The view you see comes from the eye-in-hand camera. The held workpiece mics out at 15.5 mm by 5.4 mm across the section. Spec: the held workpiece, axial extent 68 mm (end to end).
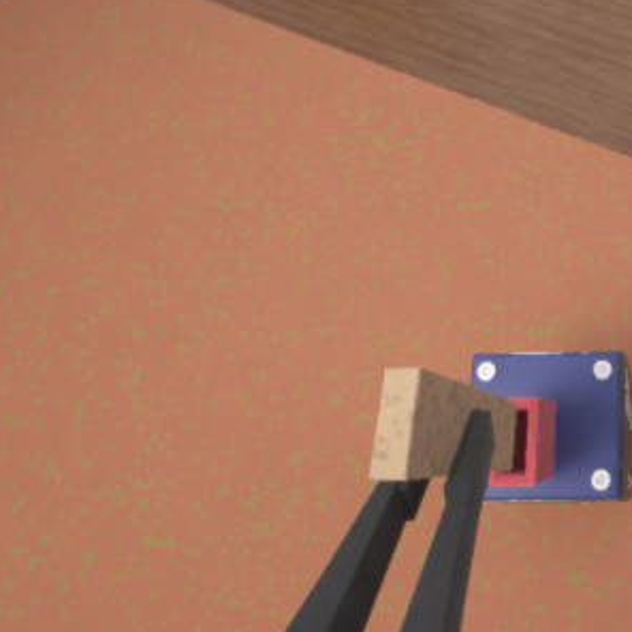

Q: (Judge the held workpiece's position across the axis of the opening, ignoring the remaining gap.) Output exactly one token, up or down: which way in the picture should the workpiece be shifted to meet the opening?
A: down
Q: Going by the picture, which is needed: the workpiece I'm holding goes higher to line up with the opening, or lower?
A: lower
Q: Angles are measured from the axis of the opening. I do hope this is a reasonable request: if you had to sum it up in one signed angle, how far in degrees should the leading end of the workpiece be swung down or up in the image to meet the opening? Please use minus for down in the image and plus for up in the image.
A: +2°
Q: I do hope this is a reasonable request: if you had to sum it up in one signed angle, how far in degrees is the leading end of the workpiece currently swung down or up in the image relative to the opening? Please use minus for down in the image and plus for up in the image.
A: -2°
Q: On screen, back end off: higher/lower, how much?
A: Higher, 2°
